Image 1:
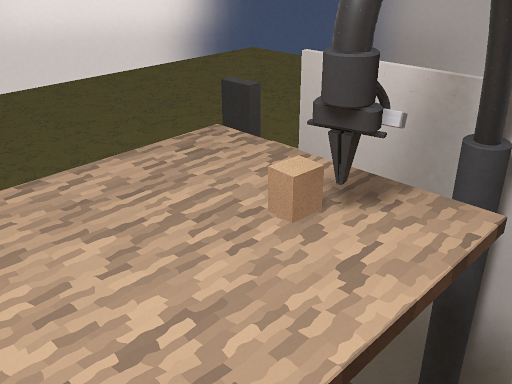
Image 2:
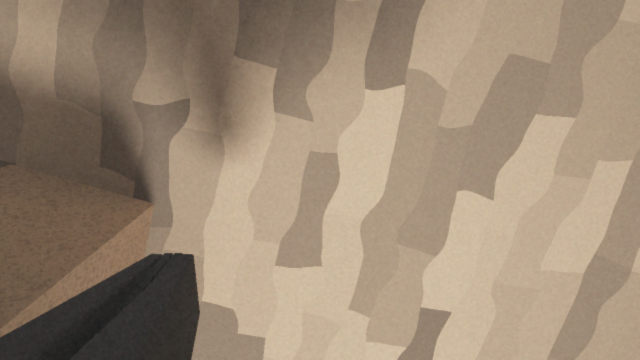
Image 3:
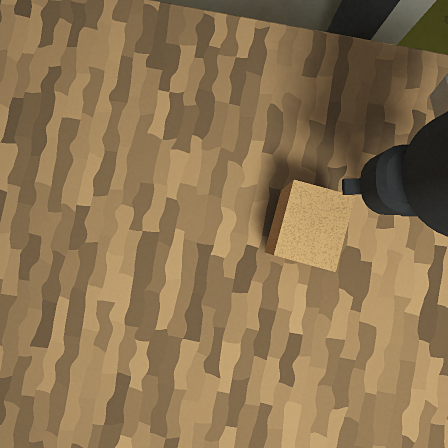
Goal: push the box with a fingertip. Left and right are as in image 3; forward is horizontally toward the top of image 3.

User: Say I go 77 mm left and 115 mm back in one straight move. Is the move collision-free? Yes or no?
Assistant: No
